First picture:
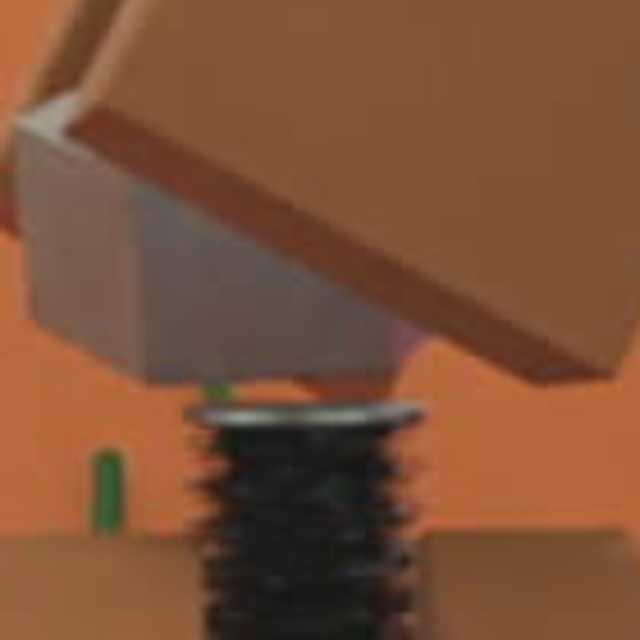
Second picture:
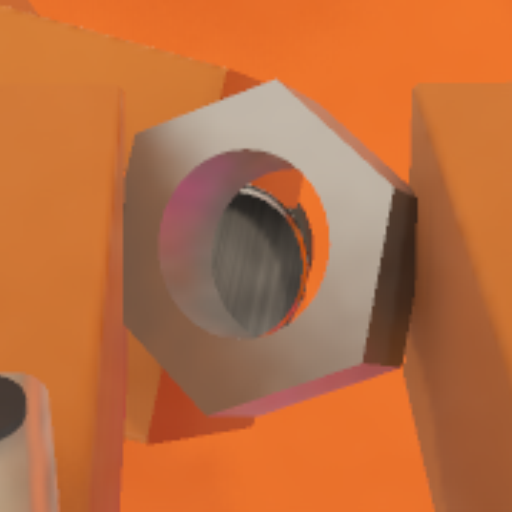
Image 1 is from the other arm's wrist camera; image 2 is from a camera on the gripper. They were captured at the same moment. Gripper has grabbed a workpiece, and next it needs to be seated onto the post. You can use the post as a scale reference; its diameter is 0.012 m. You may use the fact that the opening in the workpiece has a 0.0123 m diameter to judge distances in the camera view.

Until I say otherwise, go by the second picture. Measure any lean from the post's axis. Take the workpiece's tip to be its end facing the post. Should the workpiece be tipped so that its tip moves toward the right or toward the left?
Its tip should move toward the left.
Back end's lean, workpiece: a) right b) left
b
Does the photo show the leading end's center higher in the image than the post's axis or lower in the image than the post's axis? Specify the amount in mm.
Higher, 0.9 mm
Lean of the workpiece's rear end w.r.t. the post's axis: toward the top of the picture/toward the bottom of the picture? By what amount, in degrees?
Up, 7°
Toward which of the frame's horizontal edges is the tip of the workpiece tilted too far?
Toward the bottom edge
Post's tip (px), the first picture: (303, 402)
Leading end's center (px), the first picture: (258, 311)
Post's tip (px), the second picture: (230, 265)
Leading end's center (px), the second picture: (290, 255)
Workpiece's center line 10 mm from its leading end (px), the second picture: (243, 242)
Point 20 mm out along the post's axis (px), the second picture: (223, 282)
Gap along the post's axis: 4.3 mm
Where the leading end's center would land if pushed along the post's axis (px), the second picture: (289, 253)
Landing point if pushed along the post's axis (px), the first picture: (259, 400)
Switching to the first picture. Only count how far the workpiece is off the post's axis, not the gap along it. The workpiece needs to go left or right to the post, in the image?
Right
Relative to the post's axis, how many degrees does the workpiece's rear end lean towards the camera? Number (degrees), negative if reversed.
20
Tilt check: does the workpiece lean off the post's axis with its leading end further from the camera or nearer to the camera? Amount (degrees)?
Further, 20°
